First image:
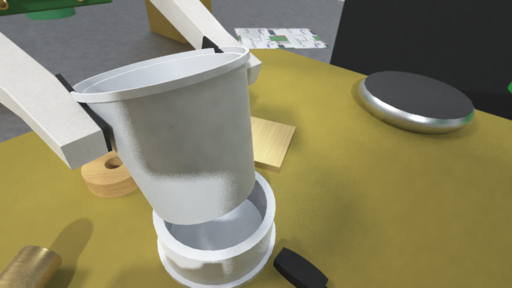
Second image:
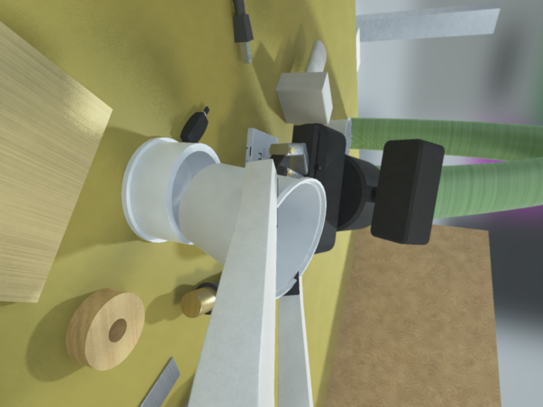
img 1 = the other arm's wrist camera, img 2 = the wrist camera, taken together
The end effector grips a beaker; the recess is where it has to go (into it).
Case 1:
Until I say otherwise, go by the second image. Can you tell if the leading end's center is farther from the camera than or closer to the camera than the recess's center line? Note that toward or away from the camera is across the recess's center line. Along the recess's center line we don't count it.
Closer
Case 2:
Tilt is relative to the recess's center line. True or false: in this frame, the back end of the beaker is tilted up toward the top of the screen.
False
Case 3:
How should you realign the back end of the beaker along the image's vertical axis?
Tilt it up
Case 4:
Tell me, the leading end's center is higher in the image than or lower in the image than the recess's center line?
Lower
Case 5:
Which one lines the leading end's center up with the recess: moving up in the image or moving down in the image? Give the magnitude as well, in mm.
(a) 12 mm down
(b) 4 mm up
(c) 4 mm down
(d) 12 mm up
b
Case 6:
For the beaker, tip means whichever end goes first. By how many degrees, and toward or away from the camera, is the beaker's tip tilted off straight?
10 degrees, away from the camera.
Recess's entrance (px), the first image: [215, 201]
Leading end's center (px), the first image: [205, 185]
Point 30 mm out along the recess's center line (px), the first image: [211, 148]
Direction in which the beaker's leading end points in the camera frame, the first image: [0.17, 0.87, 0.47]
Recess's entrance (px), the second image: [199, 194]
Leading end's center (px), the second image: [212, 204]
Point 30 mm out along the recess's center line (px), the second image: [253, 200]
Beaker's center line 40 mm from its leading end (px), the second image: [278, 233]
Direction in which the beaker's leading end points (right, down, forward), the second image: [-0.80, -0.32, 0.50]
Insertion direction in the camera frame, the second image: [-0.93, -0.11, 0.35]
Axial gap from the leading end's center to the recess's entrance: 9 mm
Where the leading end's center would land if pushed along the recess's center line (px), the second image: [197, 202]
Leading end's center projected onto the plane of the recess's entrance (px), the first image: [206, 199]
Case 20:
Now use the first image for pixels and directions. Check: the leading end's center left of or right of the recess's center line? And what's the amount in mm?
Left, 4 mm
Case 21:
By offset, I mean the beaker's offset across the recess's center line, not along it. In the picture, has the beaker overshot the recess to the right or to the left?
It has overshot to the left.
